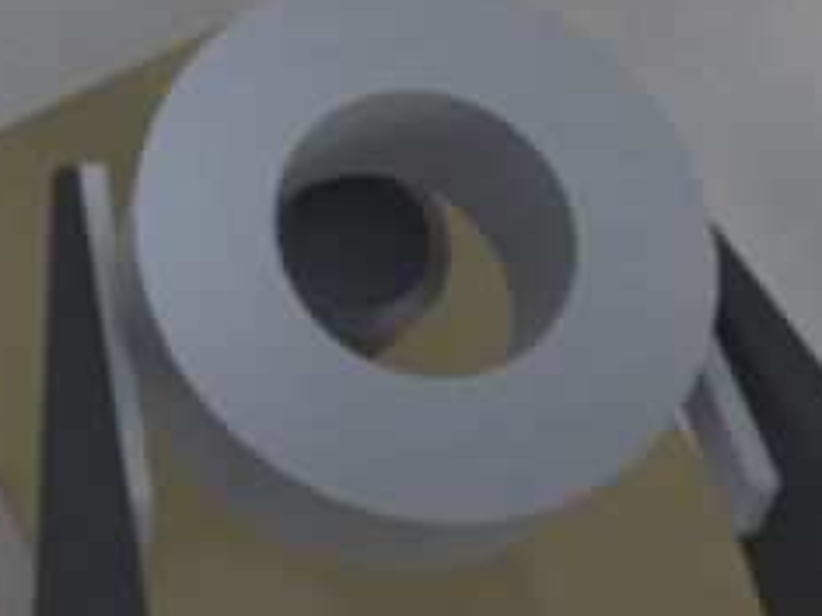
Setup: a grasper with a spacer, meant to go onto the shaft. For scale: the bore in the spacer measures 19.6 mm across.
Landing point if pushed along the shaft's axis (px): (348, 329)
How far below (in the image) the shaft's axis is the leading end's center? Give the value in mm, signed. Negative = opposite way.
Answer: 7.1
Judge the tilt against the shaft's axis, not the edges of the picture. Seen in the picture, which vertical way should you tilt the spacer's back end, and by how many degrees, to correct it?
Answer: Down, 6°
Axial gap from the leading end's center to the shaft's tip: 10.1 mm
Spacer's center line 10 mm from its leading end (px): (406, 257)
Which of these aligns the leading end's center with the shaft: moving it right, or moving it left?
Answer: Right
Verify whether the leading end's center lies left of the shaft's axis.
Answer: Yes
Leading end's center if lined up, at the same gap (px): (383, 205)
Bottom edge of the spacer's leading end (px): (401, 571)
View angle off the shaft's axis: 17°
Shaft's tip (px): (357, 237)
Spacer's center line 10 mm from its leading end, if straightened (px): (404, 272)
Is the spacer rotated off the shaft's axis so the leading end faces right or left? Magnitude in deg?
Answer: 1° left
